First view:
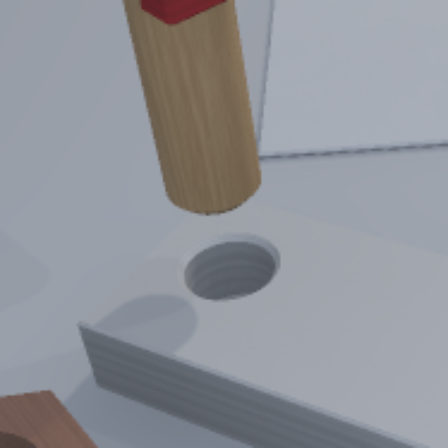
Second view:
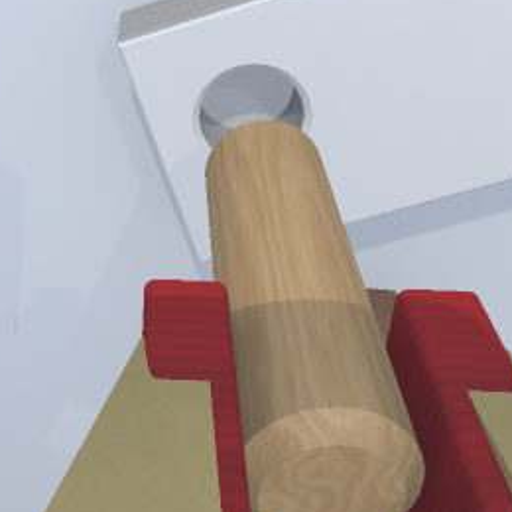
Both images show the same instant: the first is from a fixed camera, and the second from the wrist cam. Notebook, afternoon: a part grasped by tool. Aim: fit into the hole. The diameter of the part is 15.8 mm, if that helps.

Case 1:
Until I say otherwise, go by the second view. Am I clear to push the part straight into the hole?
Yes. It's lined up and straight, so guide it straight in.
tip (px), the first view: (215, 193)
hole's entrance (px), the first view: (228, 265)
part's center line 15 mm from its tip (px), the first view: (200, 113)
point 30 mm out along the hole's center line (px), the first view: (199, 115)
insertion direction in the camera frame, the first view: [0.11, 0.70, 0.71]
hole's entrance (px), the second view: (252, 119)
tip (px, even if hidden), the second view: (262, 166)
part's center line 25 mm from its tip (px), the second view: (283, 271)
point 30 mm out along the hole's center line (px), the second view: (273, 223)
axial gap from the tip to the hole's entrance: 15 mm
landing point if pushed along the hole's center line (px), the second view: (252, 119)
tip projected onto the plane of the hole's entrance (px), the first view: (229, 265)
